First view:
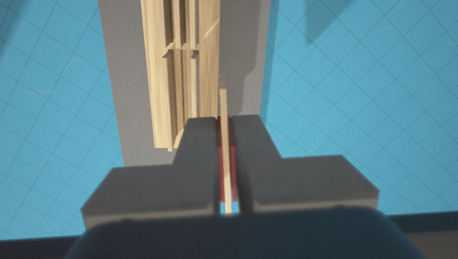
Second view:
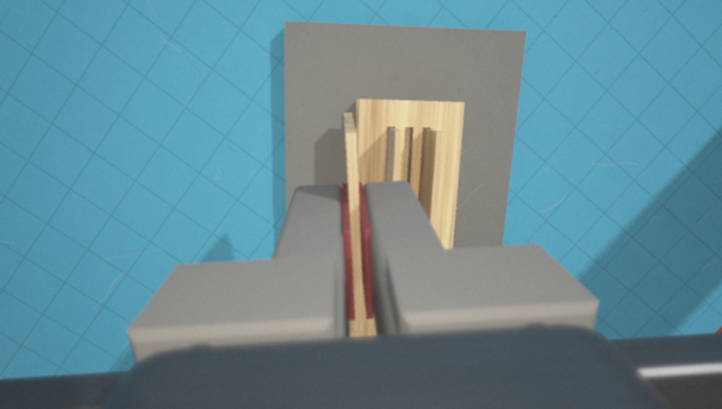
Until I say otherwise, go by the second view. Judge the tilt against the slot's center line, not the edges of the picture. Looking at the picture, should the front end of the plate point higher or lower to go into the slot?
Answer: lower
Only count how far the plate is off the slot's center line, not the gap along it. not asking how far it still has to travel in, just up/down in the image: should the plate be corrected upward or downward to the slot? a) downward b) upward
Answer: a
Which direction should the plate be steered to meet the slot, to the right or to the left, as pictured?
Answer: It should be steered to the right.
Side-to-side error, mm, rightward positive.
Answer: -23.0 mm
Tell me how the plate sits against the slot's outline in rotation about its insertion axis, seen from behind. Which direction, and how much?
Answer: Counterclockwise, 4 degrees
